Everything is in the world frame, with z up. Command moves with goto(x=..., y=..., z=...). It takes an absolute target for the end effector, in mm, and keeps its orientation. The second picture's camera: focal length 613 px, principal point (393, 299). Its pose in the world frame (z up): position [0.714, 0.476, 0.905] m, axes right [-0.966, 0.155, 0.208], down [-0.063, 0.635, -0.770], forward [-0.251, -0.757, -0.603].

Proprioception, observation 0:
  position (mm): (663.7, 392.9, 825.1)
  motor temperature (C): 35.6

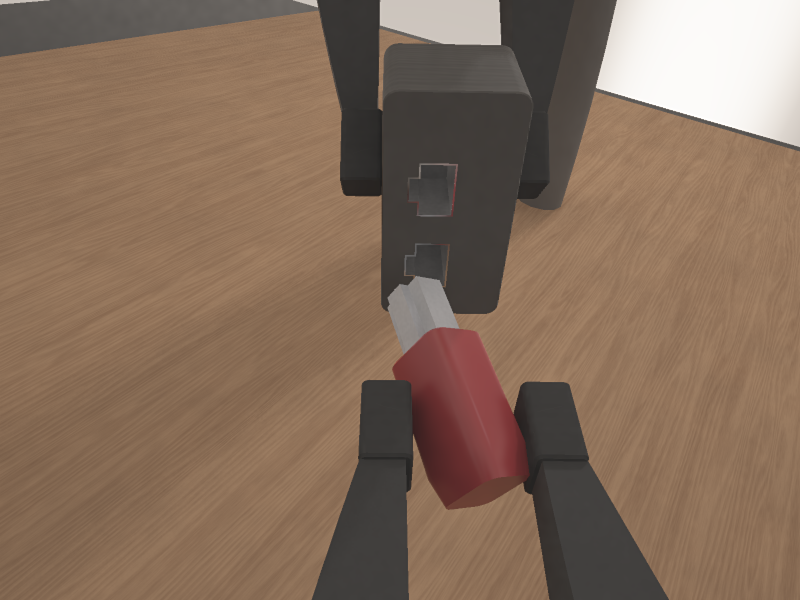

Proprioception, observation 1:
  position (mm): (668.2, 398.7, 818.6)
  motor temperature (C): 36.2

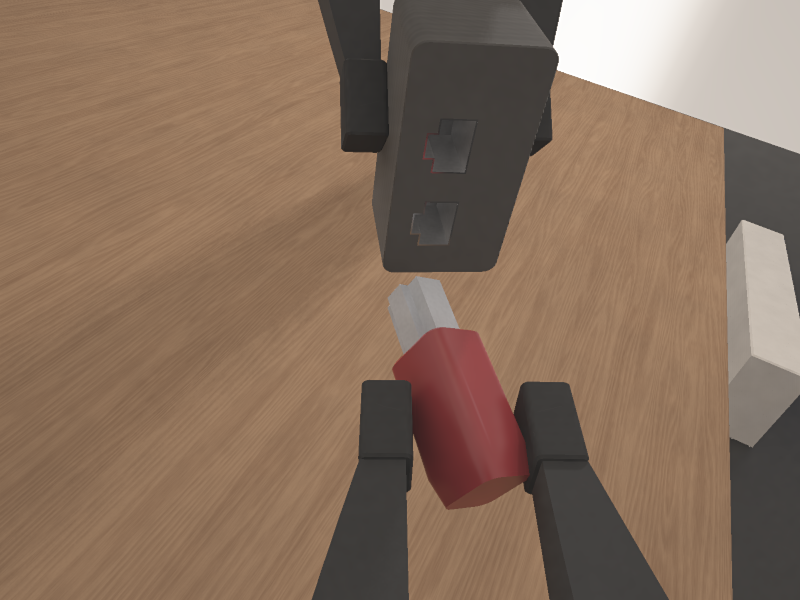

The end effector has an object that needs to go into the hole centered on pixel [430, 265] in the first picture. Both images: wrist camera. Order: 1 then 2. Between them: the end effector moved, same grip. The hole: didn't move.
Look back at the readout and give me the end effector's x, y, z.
(668.2, 398.7, 818.6)
